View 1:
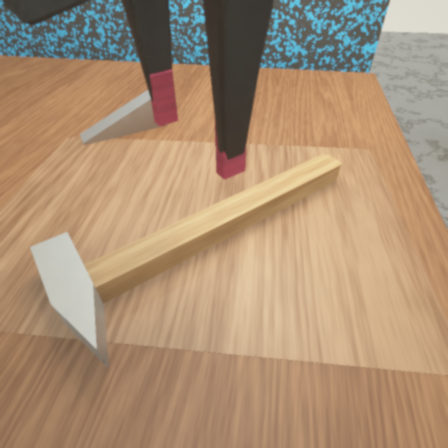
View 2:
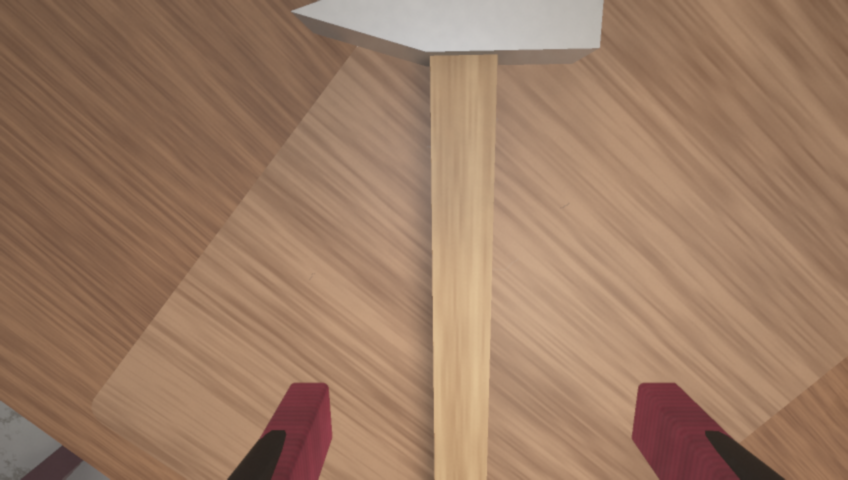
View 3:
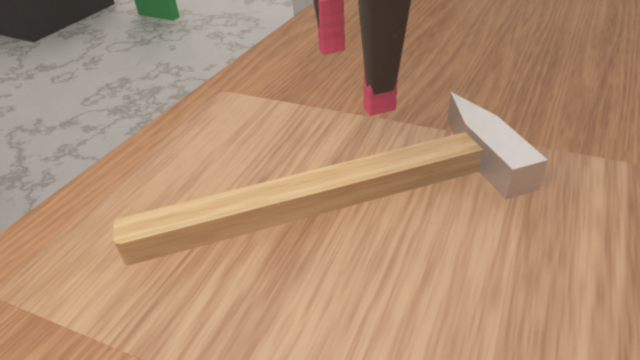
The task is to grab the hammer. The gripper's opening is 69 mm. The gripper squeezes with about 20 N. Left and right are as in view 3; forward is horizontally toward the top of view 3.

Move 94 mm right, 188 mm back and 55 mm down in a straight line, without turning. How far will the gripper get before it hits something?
All the way
